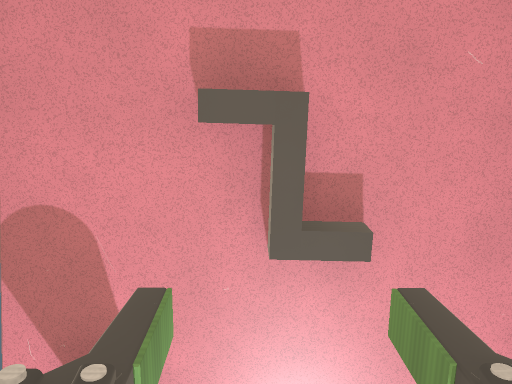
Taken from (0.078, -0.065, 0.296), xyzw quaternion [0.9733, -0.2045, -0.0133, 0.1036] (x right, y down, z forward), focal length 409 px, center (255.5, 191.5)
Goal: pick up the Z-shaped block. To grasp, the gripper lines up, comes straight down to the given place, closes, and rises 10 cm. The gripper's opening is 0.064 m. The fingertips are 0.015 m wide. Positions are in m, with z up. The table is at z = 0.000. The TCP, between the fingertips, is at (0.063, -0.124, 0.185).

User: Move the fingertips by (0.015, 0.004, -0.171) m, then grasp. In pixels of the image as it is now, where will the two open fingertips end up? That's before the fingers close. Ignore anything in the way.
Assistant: (234, 178) and (326, 179)

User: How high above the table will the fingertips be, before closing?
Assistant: 0.015 m

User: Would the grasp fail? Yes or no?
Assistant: No
